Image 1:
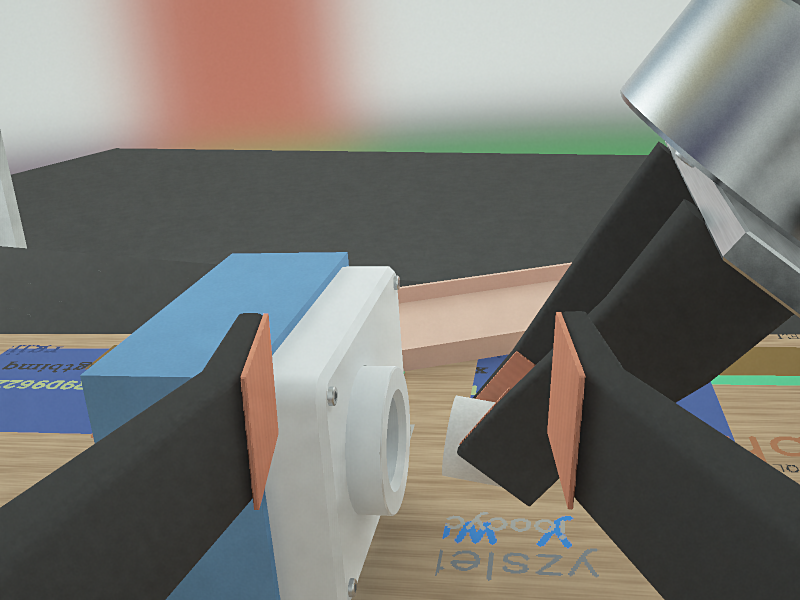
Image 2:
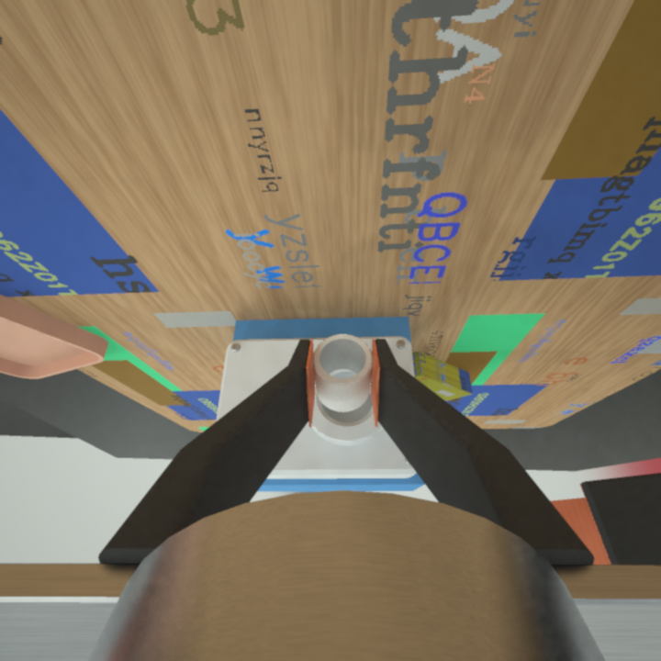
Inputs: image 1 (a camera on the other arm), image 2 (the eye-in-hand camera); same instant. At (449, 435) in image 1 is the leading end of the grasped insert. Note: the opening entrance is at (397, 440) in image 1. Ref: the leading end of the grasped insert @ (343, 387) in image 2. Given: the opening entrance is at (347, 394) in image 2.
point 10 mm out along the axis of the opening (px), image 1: (433, 441)
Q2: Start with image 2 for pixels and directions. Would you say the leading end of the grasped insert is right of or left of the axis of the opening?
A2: left
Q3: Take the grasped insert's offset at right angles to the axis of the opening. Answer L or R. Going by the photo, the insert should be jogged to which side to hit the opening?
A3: R
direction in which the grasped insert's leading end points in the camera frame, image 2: [0.01, 0.59, 0.81]
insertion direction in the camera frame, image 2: [0.04, 0.45, 0.89]
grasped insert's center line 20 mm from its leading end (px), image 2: (342, 361)
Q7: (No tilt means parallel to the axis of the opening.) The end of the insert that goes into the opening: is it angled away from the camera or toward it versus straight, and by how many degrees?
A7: Toward the camera, 9°
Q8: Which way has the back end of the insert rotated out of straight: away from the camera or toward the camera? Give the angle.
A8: Away from the camera, 9°
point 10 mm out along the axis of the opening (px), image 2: (346, 387)
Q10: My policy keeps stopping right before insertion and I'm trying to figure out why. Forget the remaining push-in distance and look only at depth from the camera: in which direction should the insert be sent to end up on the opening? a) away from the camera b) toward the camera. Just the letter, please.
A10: a
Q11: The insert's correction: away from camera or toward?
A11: Away from the camera.
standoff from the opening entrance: 14.3 mm
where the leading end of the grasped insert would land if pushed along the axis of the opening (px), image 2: (343, 397)
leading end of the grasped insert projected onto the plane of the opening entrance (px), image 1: (397, 433)
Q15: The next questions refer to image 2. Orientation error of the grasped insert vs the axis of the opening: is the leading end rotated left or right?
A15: left
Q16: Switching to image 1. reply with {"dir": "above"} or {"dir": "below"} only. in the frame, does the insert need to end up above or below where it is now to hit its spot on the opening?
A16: {"dir": "below"}
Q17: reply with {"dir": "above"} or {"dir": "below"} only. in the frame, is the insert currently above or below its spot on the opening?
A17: {"dir": "above"}
